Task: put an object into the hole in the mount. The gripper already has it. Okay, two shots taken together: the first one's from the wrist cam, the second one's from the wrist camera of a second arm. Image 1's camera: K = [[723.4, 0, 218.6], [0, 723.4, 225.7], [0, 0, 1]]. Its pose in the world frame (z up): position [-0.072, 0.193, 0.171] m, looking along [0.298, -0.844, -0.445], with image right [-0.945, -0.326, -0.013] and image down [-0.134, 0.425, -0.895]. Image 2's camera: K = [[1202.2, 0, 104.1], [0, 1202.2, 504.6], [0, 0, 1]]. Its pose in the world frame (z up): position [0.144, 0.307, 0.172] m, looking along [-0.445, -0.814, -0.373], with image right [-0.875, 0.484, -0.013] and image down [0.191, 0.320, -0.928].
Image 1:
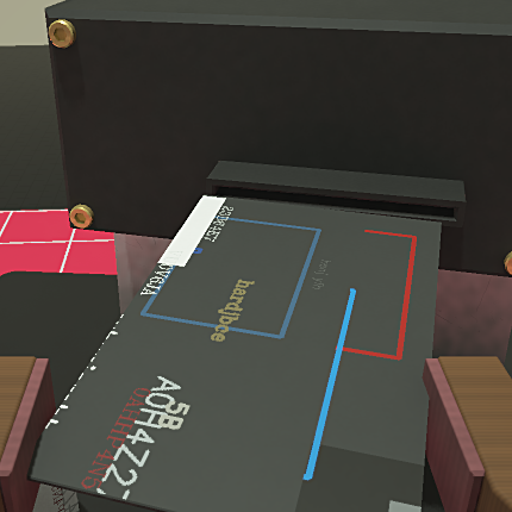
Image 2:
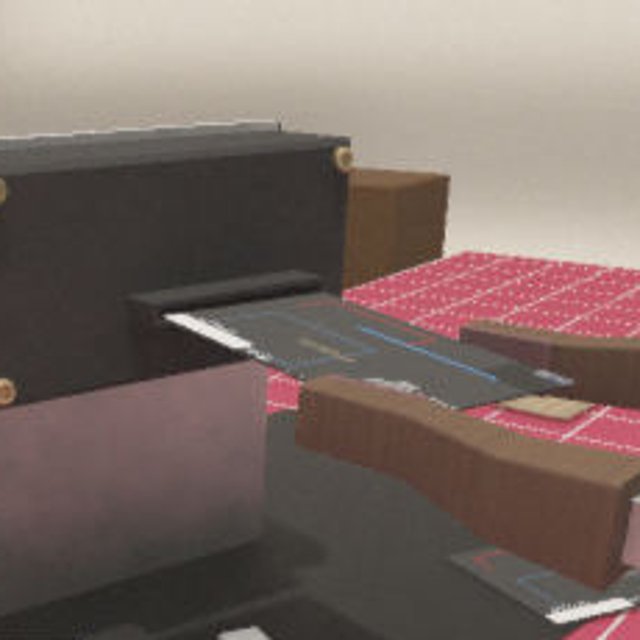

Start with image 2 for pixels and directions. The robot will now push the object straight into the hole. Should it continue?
No. Swing the object's rear end 4° up in the image, pivoting on its leading end. Shift the object 0.7 mm up in the image and 2.1 mm away from the camera. Then slide it straight in.
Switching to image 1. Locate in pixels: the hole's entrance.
[329, 202]
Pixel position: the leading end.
[317, 209]
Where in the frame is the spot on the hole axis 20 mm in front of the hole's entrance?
[318, 241]
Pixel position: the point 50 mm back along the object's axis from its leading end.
[266, 346]
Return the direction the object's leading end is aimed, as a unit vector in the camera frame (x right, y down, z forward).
[0.29, -0.49, 0.83]
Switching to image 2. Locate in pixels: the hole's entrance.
[242, 301]
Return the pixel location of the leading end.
[246, 305]
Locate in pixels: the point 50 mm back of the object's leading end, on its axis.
[375, 356]
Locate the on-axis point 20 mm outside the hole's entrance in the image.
[291, 314]
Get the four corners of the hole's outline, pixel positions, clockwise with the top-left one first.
[160, 310], [318, 284], [318, 292], [160, 319]
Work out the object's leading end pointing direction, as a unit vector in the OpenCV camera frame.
[-0.52, -0.37, 0.77]
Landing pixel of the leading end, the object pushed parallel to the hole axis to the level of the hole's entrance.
[236, 302]
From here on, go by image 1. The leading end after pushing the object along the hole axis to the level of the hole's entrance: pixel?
[320, 201]
